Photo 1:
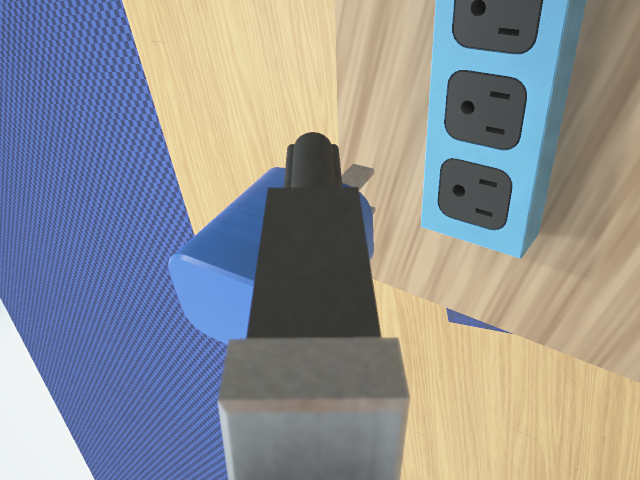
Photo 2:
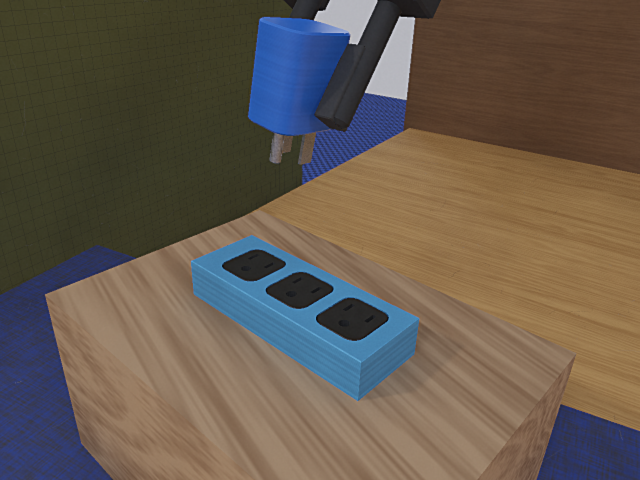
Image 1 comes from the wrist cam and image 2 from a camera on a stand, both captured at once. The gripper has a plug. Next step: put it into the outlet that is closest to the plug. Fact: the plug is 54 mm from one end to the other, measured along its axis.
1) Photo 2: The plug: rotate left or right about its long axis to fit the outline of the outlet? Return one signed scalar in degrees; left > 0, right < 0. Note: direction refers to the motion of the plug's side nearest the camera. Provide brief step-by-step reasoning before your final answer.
Across its tip, its midline runs from (274, 153) to (296, 165)
Matched to the outlet, that would run from (273, 153) to (297, 165)
So it's rolled about 1° left
Answer: -1
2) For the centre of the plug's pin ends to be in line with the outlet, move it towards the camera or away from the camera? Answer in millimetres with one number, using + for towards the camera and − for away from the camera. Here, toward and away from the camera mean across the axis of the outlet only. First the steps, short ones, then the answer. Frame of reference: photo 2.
Photo 2: tip at (285, 159), outlet at (299, 289)
Photo 1: tip at (348, 183), outlet at (483, 110)
Let g be the gap along the axis, d the offset away from photo 2's camera, and s the offset to the right in photo 2
s ≈ -7.1 mm
In photo 2 it looks 54.2 mm out along the axis: 0.84 g + 0.55 d + 0.01 s = 54.2
In photo 1 it looks 39.3 mm out along the axis: 0.47 g - 0.88 d + 0.04 s = 39.3
Solving: g = 69.7 mm, d = -7.8 mm
Answer: -7.8
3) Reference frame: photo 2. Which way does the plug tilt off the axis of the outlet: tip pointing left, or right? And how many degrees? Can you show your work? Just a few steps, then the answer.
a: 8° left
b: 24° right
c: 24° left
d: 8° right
Tip at (285, 159)
50 mm back along its center line: (304, 36)
If it were straight, that would be at (285, 33)
The difference has a component of 19.1 px right
At about 2.65 px/mm, that's 19.1 / 2.65 = 7.2 mm
Its tail end leans asin(7.2 / 50) = 8° that way, so its tip points left
Answer: a
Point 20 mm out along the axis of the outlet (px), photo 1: (459, 129)
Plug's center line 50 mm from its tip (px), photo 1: (240, 301)
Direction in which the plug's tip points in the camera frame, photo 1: [0.50, -0.58, 0.64]
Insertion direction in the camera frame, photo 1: [0.58, -0.46, 0.67]
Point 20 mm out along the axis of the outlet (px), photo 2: (300, 253)
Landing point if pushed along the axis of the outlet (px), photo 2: (285, 297)
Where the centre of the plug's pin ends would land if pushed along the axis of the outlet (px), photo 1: (456, 106)
